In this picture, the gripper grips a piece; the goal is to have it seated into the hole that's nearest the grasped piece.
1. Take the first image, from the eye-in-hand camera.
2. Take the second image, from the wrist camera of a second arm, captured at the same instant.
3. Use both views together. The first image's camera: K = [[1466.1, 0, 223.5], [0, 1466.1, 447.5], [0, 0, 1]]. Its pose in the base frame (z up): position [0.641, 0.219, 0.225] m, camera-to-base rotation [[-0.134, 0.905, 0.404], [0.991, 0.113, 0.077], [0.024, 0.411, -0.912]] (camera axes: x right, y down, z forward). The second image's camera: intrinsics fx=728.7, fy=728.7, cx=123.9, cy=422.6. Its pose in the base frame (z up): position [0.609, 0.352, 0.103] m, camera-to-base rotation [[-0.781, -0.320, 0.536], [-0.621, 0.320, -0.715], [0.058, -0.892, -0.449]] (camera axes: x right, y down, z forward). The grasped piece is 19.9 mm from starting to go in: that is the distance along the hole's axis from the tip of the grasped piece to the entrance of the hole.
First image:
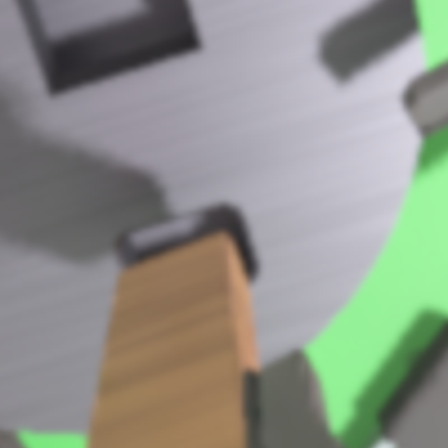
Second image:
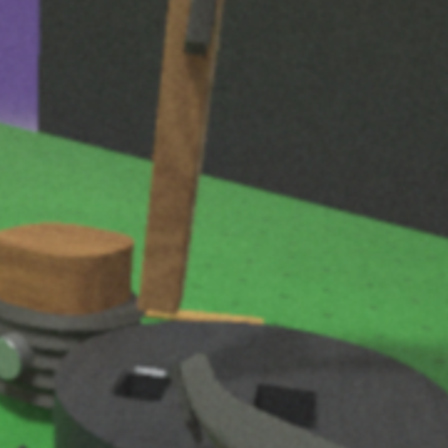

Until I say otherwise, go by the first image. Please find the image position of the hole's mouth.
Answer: (187,259)
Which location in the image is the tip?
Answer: (183,285)
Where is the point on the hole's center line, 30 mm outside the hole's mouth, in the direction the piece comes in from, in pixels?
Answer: (187,335)
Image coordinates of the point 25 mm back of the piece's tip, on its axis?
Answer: (181,350)
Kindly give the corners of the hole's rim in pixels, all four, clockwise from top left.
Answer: (115,240), (235,203), (257,277), (140,312)
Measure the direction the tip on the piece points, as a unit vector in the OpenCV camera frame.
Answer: [-0.02, -0.38, 0.93]
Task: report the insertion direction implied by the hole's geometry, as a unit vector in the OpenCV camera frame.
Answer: [-0.02, -0.41, 0.91]
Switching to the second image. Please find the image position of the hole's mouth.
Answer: (142,383)
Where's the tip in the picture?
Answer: (161,302)
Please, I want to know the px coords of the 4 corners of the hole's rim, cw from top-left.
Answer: (128,367), (172,373), (158,401), (111,394)
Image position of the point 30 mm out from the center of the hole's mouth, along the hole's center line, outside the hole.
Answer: (152,253)
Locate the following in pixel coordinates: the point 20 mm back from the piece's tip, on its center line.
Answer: (172,208)
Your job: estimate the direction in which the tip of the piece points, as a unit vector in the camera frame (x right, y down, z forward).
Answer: [-0.09, 0.88, 0.46]
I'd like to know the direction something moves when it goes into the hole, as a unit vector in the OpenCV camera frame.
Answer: [-0.06, 0.89, 0.45]
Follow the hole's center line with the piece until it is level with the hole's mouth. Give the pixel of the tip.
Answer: (154,386)
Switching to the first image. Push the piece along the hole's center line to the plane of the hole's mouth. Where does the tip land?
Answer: (183,238)
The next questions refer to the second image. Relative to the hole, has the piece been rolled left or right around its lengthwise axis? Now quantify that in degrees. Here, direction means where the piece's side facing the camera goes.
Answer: 4° right
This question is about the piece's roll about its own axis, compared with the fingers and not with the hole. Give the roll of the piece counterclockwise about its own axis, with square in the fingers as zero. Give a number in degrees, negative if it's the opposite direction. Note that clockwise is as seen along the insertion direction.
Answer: -8
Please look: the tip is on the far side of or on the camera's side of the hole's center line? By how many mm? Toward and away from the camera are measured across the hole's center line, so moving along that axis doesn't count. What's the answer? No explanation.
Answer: 1 mm to the camera's side
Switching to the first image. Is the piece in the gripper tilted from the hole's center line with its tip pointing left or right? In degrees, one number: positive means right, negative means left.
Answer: 0
